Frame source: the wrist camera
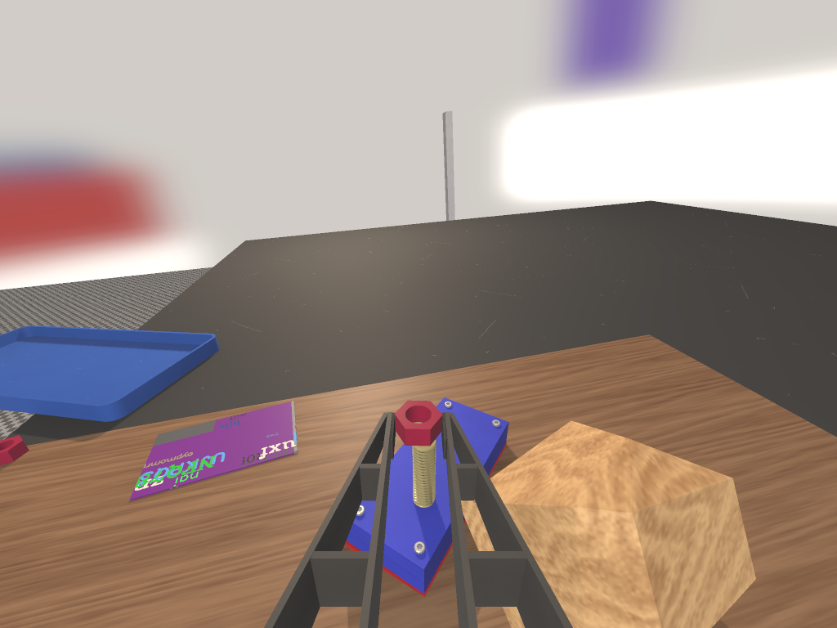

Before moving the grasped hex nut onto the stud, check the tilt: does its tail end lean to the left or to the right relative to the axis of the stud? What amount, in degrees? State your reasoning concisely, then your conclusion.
Leading end at (418,431)
10 mm back along its center line: (418,411)
If it were straight, that would be at (418,411)
The difference has a component of 0.2 px to the right
At about 2.62 px/mm, that's 0.2 / 2.62 = 0.1 mm
Its tail end leans asin(0.1 / 10) = 1° that way, so its leading end points to the left
Answer: Right, 1 degree
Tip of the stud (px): (424,440)
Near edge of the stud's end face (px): (424,449)
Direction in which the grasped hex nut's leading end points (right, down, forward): [-0.01, 0.90, 0.43]
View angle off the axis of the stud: 45 degrees
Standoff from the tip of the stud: 6.3 mm
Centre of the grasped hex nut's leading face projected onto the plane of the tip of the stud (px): (418,443)
